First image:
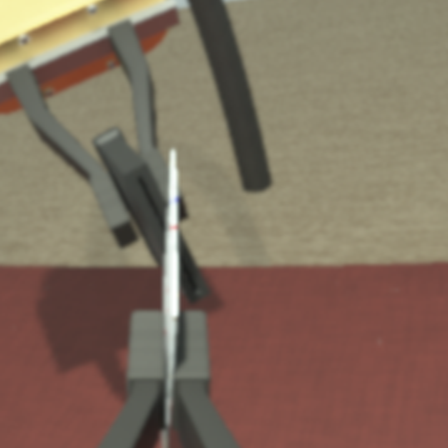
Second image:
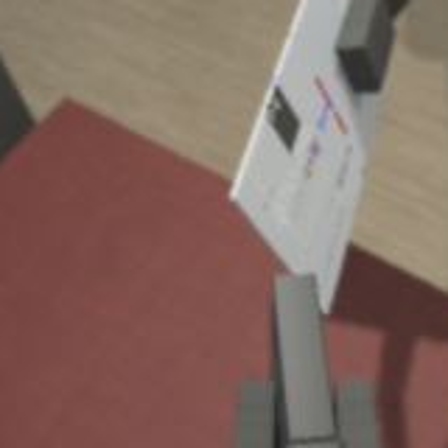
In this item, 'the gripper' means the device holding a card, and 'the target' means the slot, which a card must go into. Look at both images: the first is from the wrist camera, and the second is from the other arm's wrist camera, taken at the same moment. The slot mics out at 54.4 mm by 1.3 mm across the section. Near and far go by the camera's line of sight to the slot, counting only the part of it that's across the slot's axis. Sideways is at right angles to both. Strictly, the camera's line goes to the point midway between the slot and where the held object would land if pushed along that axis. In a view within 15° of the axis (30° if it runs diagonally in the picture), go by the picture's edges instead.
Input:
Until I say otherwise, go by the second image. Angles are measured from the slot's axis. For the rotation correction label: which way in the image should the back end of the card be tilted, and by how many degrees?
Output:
Left, 20°

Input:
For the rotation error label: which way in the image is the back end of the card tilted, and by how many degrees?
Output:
Right, 20°

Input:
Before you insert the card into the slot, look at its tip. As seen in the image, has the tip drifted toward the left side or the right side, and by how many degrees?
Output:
The left side, 20 degrees

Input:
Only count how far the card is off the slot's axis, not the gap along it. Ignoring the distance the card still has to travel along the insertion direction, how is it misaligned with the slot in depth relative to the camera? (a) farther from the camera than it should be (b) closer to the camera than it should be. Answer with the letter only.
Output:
b

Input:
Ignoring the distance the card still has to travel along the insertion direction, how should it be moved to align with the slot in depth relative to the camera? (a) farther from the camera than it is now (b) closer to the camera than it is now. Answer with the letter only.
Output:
a

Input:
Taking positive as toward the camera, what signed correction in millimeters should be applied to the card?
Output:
-13 mm
